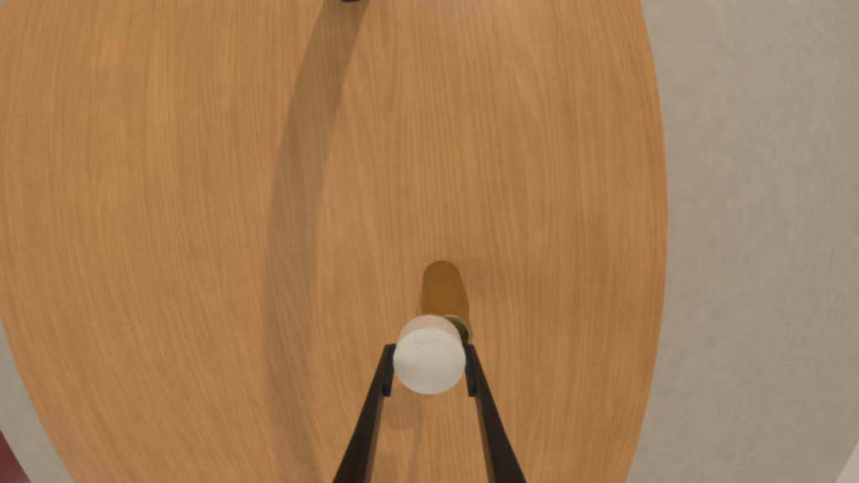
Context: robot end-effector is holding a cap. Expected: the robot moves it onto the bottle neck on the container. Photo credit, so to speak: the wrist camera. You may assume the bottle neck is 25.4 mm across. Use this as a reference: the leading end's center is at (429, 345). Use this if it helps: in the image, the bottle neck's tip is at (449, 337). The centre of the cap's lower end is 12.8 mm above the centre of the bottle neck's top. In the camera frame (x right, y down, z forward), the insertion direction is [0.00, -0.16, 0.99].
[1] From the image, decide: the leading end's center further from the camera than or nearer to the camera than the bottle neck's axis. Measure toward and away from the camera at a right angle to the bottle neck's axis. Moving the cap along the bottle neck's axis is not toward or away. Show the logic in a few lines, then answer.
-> Leading end at (429, 345), bottle neck at (449, 337)
Gap along the axis ≈ 12.8 mm
Pushed straight on, it lands at (429, 334)
Its miss has a component of 4.7 px nearer to the camera
Scale that way ≈ 1.72 px/mm
Offset = 4.7 / 1.72 = 2.7 mm
Answer: Nearer
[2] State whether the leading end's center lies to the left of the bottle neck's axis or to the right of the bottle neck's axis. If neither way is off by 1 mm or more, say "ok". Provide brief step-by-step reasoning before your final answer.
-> Leading end at (429, 345), bottle neck at (449, 337)
Gap along the axis ≈ 12.8 mm
Pushed straight on, it lands at (429, 334)
Its miss has a component of 19.4 px to the left
Scale that way ≈ 1.92 px/mm
Offset = 19.4 / 1.92 = 10.1 mm
Answer: Left
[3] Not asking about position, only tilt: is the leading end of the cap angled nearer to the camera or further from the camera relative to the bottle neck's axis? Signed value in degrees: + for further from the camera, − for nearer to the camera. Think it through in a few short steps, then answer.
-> Leading end at (429, 345)
20 mm back along its center line: (429, 359)
If it were straight, that would be at (429, 364)
The difference has a component of 5.0 px nearer to the camera
At about 1.99 px/mm, that's 5.0 / 1.99 = 2.5 mm
Its back end leans asin(2.5 / 20) = 7° that way, so its leading end points further from the camera
Answer: +7
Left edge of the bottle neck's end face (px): (425, 339)
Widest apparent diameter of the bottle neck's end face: 46 px
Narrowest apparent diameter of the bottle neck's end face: 41 px
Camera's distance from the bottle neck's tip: 18.8 cm
